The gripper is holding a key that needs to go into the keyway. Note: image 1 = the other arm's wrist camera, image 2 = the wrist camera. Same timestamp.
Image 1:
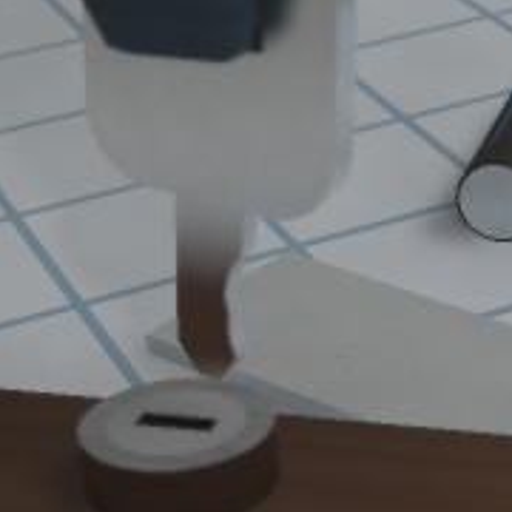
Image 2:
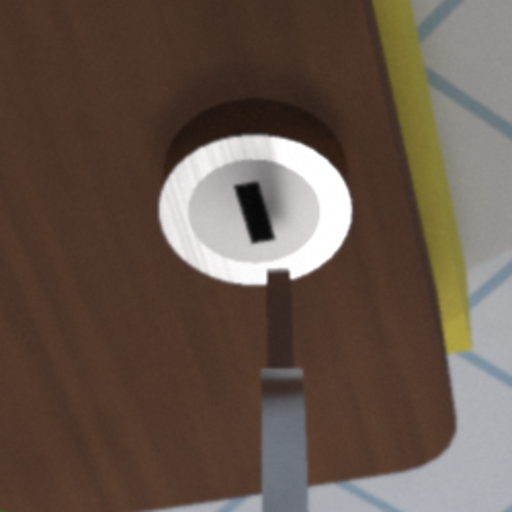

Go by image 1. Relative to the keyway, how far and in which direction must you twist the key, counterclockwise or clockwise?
Twist it 13° counterclockwise.
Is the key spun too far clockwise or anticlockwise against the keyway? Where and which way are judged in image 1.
clockwise
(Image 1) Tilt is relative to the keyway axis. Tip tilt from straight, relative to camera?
2° away from the camera.
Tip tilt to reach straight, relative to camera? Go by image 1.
2° toward the camera.
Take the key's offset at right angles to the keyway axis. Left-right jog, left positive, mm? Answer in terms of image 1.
4.5 mm
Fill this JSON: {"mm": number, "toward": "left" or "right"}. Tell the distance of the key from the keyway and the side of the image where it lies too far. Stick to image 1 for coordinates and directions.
{"mm": 4.5, "toward": "right"}
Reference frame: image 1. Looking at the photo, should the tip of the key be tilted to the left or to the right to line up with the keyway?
To the right.
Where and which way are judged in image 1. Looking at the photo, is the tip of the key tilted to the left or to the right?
To the left.
